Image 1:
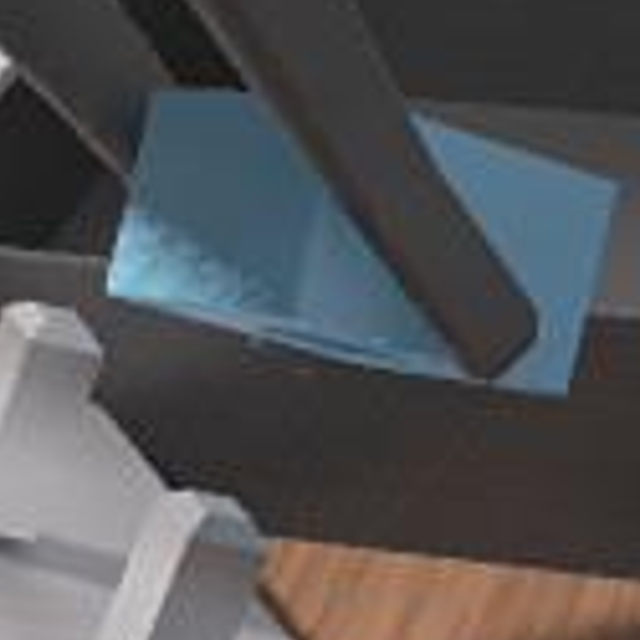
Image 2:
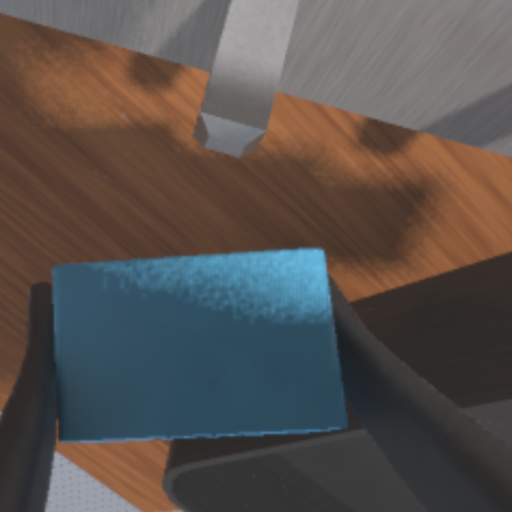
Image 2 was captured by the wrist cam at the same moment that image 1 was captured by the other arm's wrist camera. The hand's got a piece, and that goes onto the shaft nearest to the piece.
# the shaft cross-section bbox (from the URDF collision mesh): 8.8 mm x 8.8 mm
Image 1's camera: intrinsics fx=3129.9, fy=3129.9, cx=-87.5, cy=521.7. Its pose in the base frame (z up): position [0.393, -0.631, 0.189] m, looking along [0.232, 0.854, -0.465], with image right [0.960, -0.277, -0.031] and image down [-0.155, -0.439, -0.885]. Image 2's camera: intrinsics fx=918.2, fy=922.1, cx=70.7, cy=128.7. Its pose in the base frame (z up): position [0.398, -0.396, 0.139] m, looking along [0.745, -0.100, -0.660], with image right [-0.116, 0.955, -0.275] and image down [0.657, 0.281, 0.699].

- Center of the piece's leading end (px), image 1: x=330, y=343
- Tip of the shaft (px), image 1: x=220, y=505
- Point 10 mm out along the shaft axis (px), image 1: x=259, y=410
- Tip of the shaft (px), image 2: x=224, y=146
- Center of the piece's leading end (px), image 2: x=185, y=279
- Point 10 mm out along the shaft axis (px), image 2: x=205, y=215
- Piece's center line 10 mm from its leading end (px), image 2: x=191, y=357
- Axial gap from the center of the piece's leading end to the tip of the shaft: 18 mm
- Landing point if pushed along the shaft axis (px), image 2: x=218, y=156
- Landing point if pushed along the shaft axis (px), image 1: x=259, y=514
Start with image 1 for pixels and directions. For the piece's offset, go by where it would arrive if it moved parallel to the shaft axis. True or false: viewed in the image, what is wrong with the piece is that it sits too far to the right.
True
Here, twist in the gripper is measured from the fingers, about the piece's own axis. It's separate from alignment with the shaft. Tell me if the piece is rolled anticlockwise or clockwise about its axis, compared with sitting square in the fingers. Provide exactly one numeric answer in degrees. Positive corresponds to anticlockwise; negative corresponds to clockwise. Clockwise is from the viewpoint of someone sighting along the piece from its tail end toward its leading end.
+6
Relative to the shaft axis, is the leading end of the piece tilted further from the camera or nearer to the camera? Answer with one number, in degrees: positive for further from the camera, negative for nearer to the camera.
-18
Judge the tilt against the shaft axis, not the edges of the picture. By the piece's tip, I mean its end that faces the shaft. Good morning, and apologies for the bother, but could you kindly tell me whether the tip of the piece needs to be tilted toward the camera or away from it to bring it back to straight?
Away
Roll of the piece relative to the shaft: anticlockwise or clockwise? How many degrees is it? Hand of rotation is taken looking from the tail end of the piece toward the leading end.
6° anticlockwise
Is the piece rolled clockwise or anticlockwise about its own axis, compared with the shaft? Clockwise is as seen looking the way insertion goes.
Anticlockwise
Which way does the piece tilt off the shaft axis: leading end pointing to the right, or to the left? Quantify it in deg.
9° right
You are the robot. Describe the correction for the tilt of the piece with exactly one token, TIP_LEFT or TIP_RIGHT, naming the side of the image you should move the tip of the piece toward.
TIP_LEFT
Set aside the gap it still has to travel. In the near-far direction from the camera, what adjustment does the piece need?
Move it nearer the camera.
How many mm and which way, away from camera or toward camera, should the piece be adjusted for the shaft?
2 mm toward the camera.
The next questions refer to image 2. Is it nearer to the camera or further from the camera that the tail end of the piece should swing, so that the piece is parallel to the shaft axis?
Nearer
